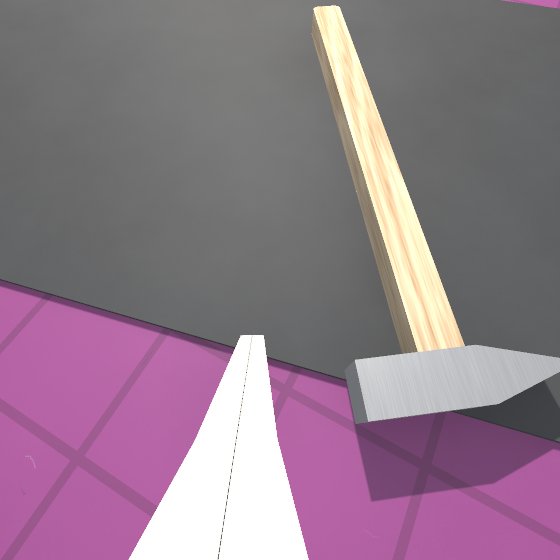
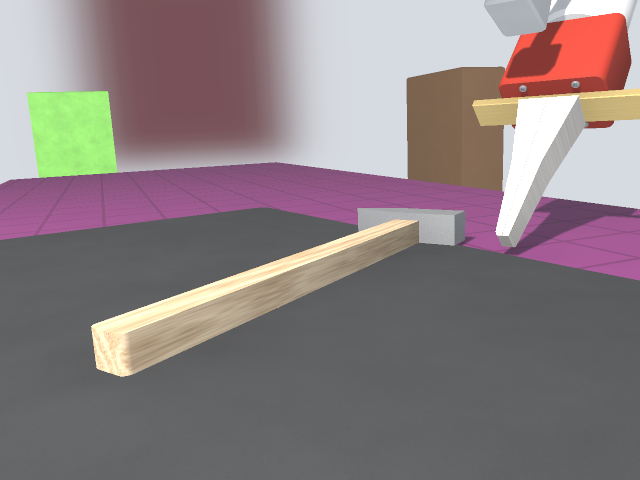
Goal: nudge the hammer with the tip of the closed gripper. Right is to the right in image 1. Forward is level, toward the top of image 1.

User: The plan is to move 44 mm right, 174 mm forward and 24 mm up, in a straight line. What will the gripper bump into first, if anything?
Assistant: Nothing

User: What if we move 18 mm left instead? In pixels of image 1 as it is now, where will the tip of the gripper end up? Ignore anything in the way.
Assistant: (207, 349)

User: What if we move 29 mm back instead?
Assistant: (250, 429)

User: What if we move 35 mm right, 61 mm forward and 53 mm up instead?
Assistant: (352, 129)
